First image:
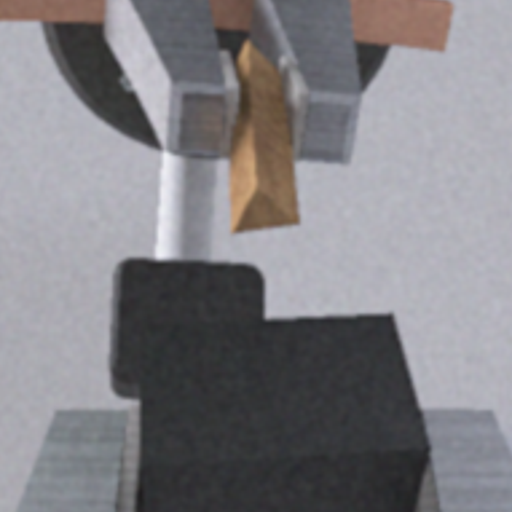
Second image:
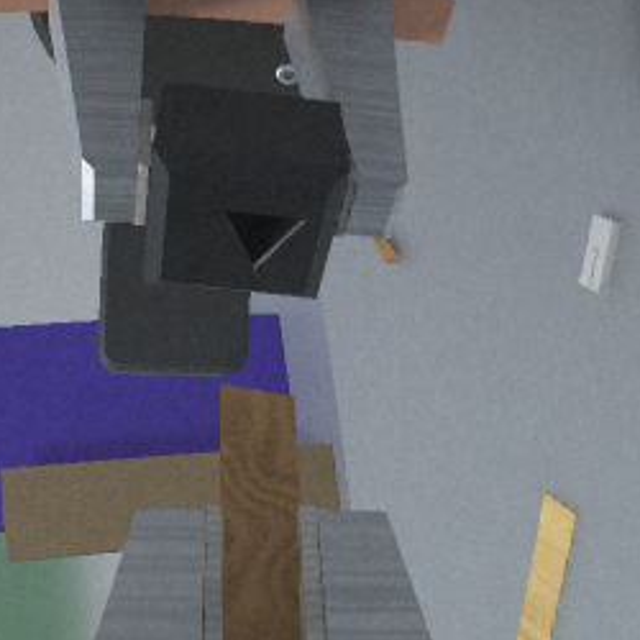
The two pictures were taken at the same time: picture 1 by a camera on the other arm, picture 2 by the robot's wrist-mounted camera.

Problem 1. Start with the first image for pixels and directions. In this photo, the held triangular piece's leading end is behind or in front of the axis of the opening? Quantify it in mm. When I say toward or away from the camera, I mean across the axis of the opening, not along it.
5.3 mm in front
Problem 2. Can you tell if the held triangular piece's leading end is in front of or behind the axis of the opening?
in front
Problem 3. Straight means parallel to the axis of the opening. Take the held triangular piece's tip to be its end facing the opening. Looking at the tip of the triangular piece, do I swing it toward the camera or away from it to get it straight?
Toward
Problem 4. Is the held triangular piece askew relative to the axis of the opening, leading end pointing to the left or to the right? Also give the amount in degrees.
4° left
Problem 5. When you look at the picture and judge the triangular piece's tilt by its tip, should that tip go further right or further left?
The tip should go further right.
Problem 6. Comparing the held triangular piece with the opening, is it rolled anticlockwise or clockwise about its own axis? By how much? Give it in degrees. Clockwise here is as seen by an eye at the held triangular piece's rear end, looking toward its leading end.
10° clockwise
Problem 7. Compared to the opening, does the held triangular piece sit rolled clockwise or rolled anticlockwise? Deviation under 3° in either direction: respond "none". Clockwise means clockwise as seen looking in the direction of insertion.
clockwise
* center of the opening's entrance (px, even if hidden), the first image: (285, 387)
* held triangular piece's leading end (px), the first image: (262, 216)
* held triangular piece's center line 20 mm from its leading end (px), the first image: (255, 110)
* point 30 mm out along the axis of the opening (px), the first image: (259, 213)
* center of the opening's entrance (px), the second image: (260, 234)
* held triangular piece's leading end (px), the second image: (250, 400)
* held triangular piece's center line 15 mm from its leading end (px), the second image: (254, 531)
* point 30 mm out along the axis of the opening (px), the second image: (262, 429)
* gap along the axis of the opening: 21.9 mm
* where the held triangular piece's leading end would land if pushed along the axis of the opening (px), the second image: (250, 267)
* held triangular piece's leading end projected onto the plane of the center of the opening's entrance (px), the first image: (283, 349)
